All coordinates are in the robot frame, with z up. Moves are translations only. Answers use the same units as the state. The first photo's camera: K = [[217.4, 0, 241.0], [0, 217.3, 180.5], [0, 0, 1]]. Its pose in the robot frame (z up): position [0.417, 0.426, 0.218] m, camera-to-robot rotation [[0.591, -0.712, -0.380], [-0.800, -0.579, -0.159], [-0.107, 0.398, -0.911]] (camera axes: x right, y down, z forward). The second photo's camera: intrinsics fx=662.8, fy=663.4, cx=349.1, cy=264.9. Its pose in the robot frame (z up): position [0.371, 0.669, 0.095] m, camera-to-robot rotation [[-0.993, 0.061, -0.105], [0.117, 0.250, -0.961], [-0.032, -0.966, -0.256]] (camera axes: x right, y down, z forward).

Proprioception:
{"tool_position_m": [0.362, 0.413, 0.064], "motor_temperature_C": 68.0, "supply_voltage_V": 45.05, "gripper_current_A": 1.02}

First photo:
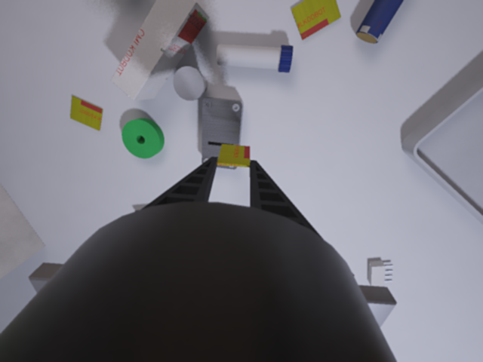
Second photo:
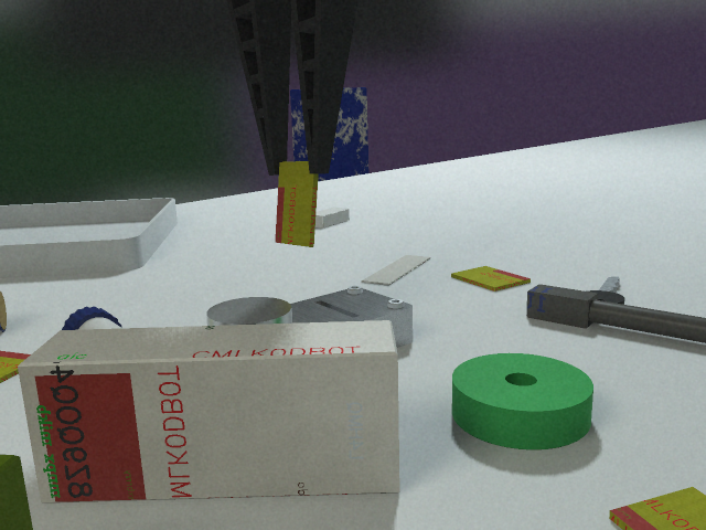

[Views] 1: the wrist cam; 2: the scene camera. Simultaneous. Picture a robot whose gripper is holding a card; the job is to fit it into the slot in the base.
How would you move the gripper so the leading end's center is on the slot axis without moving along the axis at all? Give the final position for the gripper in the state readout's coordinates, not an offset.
[0.347, 0.425, 0.064]

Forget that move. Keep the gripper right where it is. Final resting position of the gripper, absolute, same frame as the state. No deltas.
[0.362, 0.413, 0.064]
